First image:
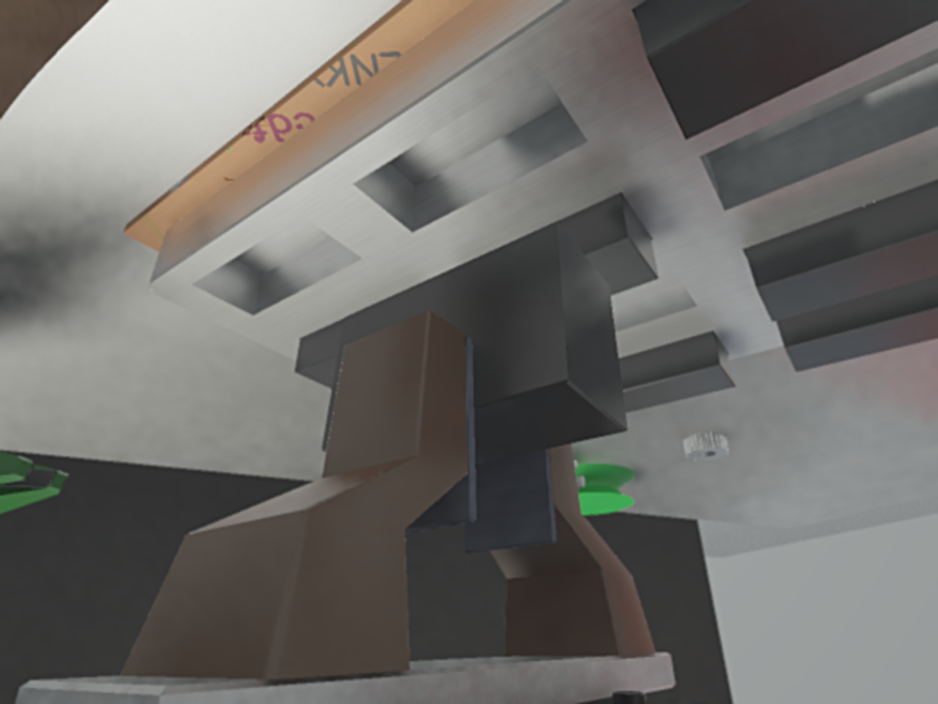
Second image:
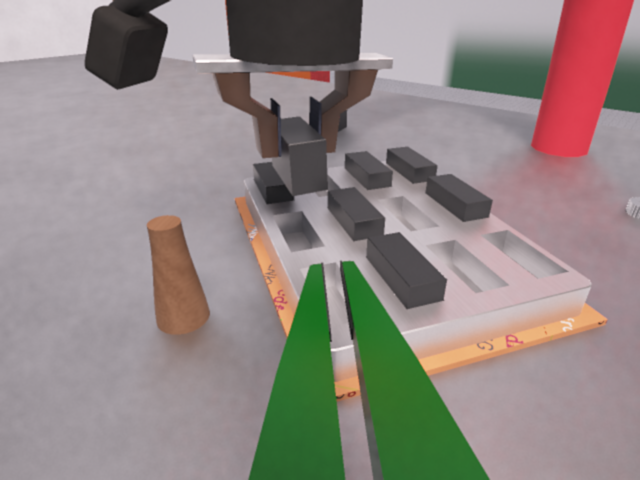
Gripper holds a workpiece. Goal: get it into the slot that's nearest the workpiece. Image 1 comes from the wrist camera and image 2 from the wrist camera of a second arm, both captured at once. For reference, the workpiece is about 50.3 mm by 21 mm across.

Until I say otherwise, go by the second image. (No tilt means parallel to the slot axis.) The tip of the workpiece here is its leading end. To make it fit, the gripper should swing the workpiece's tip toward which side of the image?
Left
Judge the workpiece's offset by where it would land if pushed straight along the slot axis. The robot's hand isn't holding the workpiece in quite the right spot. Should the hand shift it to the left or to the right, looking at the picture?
It should shift it to the left.
